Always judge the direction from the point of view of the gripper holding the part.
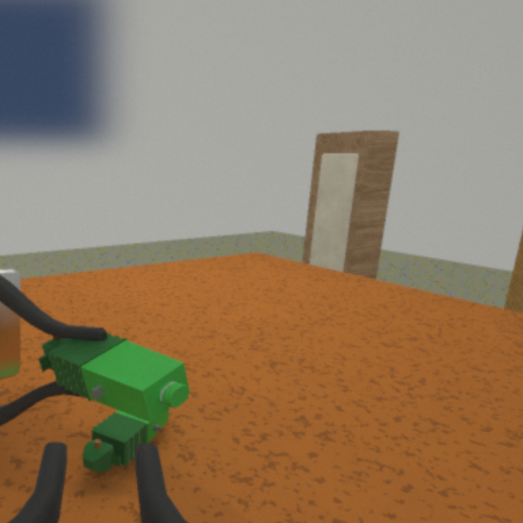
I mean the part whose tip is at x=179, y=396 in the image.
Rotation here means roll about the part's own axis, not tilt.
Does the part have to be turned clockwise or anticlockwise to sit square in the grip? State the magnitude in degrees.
Anticlockwise, 19°
